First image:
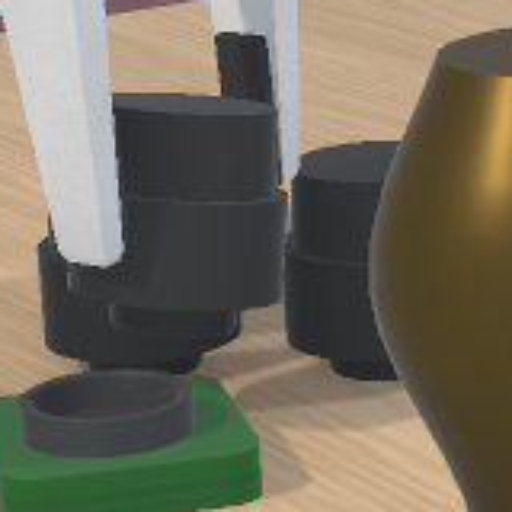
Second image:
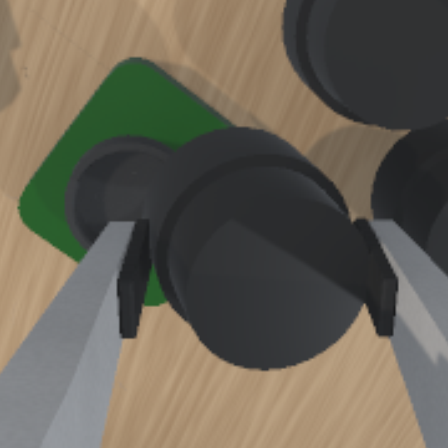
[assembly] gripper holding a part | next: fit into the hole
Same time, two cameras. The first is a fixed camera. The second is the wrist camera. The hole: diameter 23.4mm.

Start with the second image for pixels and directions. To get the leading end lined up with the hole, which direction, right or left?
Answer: Left
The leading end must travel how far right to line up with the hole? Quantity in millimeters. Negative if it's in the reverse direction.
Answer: -19.4
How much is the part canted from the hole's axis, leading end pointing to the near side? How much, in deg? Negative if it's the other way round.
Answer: 1
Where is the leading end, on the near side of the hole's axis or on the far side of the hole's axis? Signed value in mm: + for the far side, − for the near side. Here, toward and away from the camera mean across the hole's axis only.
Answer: -2.2
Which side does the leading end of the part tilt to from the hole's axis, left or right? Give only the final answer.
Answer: Left
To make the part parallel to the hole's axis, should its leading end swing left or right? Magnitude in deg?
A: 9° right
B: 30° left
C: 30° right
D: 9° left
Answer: A
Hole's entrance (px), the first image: x=106, y=394
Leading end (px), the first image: x=172, y=327
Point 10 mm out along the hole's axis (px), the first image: x=101, y=334
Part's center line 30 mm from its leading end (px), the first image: x=183, y=145
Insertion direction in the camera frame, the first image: [0.05, 0.96, 0.26]
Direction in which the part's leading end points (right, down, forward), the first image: [-0.07, 0.99, 0.15]
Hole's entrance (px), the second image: x=129, y=206
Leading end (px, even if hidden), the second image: x=225, y=204
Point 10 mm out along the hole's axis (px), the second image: x=127, y=224
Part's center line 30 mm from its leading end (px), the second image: x=269, y=269
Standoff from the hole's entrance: 5.6 mm
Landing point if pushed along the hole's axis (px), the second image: x=223, y=194
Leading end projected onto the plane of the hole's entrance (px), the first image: x=175, y=360
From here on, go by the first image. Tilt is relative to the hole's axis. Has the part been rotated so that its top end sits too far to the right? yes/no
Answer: yes
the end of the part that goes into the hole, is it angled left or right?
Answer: left
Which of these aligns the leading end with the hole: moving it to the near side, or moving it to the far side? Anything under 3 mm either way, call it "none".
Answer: Near side
